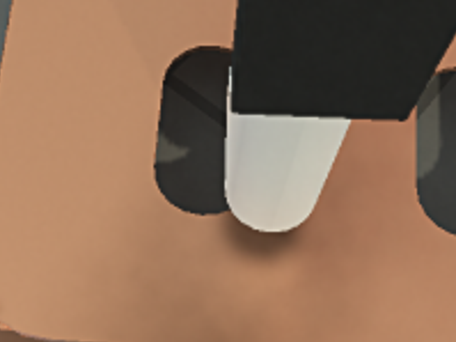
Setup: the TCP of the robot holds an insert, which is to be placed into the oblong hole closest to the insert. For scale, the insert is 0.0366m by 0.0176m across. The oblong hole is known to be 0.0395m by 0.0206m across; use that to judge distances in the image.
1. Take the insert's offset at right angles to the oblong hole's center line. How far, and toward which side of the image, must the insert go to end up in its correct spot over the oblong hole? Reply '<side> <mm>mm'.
left 13.0mm
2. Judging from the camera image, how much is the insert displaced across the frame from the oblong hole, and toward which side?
13.0 mm toward the right
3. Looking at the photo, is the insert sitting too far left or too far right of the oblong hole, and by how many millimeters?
Too far right, 13.0 mm
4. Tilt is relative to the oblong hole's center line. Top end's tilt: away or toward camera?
toward
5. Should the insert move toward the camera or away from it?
away
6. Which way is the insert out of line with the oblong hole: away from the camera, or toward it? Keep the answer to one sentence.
It is out of line toward the camera.
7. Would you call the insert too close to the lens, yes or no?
Yes
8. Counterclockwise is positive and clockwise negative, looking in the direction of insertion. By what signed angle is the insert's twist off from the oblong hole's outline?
+3°
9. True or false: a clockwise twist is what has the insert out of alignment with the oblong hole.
False
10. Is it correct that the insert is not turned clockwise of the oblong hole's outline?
Yes
